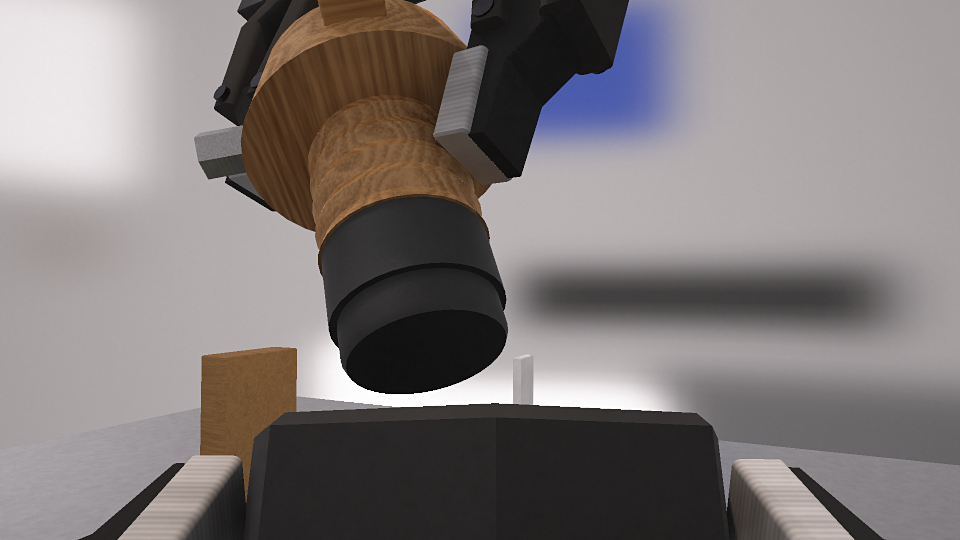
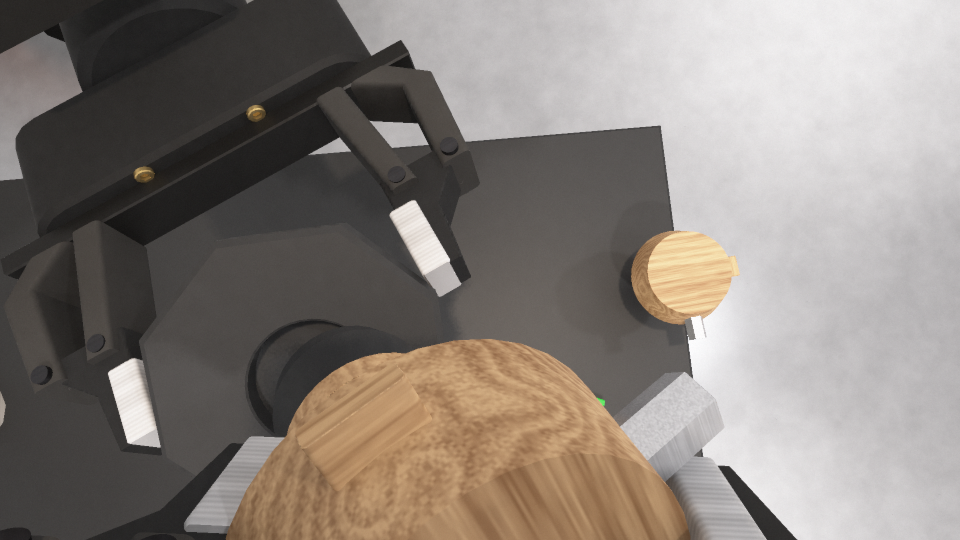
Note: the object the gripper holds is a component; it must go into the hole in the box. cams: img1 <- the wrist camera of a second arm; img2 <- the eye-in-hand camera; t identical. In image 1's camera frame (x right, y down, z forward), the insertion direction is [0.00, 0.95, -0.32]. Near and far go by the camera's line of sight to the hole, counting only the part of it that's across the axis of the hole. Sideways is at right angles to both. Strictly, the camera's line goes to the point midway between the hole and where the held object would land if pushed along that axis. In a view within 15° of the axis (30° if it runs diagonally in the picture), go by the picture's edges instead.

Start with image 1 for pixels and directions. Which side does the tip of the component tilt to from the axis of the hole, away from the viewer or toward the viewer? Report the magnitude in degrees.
18 deg toward

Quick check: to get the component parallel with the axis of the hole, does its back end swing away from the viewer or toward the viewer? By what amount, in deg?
18 deg toward

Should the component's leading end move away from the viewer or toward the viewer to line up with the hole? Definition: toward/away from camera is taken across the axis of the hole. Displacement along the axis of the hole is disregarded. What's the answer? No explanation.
Toward

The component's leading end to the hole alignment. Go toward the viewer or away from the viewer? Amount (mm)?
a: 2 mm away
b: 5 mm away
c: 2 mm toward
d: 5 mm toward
c

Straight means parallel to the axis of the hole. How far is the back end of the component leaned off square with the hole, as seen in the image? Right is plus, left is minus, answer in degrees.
-13°

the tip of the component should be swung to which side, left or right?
left

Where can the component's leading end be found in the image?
(428, 355)

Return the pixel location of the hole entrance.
(476, 429)

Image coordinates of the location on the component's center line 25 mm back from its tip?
(404, 243)

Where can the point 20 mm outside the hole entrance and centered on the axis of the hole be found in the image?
(476, 307)

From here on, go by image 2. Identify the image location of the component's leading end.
(344, 389)

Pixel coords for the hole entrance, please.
(314, 384)

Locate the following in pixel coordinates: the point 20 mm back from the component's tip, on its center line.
(374, 433)

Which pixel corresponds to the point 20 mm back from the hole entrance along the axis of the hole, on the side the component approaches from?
(299, 414)

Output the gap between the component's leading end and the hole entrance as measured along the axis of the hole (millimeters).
12

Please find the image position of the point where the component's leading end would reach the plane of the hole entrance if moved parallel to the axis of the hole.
(349, 372)

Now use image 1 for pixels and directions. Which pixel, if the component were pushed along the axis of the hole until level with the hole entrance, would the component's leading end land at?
(426, 429)
